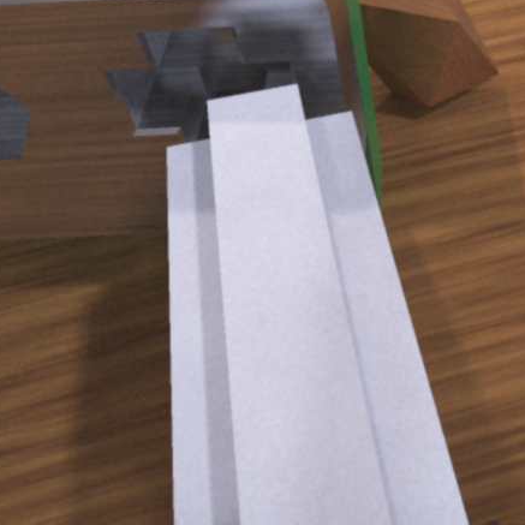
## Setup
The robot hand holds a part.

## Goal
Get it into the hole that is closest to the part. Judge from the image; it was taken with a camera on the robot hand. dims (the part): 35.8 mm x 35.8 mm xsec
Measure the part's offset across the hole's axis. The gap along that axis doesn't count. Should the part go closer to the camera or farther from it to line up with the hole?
Closer
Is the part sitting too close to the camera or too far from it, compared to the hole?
Too far
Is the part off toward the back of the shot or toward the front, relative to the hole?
Toward the back
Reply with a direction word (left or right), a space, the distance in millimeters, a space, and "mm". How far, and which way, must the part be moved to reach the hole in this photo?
left 13.7 mm
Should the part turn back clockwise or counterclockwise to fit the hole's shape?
counterclockwise
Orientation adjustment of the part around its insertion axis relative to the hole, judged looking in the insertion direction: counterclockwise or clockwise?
counterclockwise
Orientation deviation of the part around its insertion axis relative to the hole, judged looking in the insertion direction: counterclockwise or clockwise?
clockwise
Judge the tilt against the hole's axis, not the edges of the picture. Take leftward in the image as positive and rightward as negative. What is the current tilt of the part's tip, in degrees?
12°
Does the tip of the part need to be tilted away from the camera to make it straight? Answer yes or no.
no
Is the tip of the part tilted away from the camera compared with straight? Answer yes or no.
yes
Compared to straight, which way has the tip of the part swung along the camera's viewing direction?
Away from the camera
